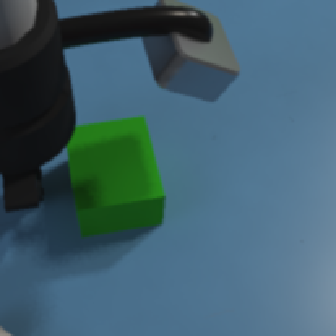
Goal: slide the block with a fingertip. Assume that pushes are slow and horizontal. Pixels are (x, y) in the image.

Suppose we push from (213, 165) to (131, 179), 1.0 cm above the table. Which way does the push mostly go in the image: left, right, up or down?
left

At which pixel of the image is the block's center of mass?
(113, 176)

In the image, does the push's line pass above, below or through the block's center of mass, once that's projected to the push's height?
Through it

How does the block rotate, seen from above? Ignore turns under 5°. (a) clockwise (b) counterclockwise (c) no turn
c
